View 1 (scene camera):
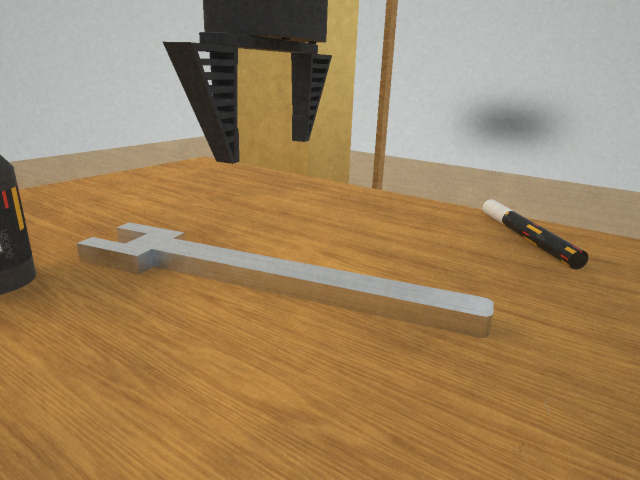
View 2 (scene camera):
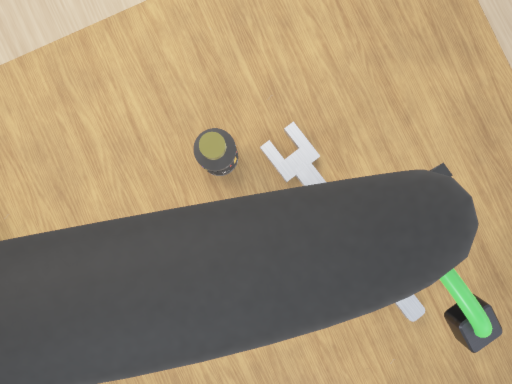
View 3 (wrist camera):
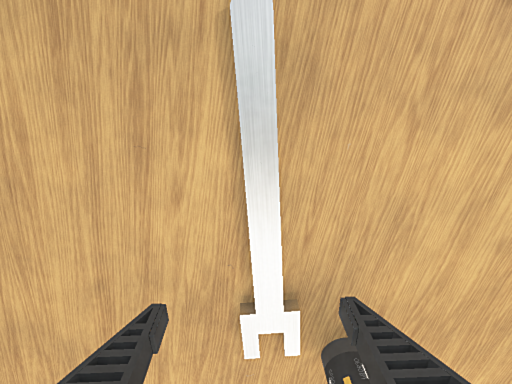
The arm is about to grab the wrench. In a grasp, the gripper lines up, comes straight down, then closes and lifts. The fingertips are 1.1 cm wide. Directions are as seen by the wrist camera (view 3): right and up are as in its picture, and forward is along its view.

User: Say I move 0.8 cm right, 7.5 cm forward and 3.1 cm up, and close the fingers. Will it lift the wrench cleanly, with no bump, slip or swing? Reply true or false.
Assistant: true

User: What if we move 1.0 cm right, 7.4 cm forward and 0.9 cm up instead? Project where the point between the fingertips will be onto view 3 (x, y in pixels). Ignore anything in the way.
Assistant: (267, 254)

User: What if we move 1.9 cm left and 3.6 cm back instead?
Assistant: (200, 353)

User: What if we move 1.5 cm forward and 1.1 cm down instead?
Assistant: (254, 316)

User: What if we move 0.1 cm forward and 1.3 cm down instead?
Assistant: (254, 332)

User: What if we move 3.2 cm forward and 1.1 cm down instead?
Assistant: (254, 303)

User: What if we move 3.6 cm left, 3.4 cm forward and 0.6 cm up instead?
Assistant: (196, 274)

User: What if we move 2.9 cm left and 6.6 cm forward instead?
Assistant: (214, 269)
